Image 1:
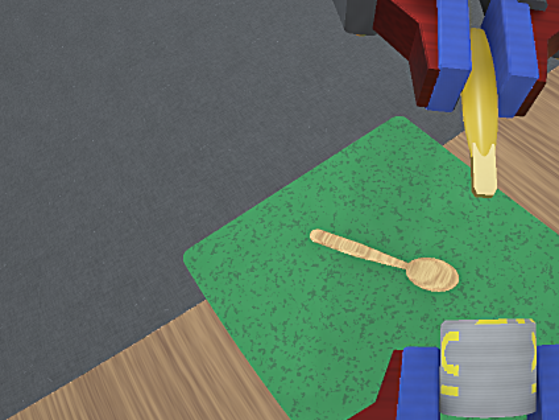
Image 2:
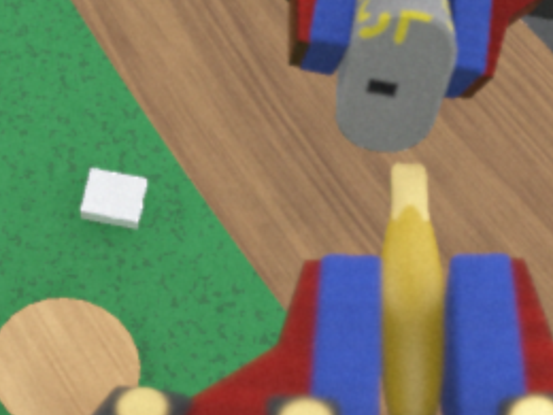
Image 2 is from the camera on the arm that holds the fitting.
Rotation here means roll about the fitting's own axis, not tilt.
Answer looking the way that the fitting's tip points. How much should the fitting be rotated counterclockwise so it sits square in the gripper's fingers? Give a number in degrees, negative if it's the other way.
3
